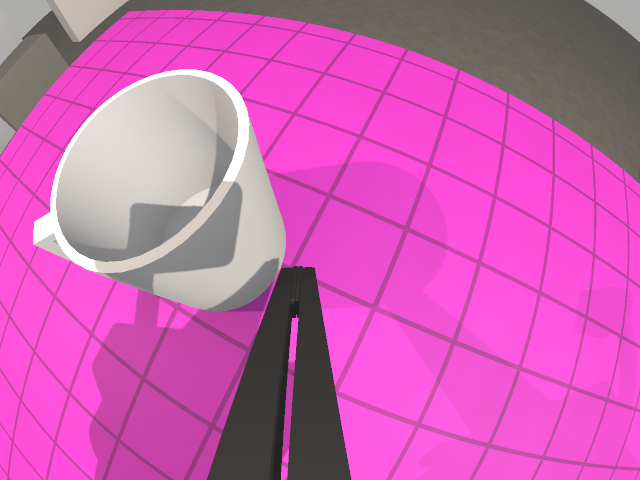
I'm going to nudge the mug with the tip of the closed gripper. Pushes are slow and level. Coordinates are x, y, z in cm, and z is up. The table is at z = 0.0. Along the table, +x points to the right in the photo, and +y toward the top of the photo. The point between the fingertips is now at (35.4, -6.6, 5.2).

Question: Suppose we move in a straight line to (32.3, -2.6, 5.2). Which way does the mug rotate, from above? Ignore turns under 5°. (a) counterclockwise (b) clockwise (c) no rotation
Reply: a
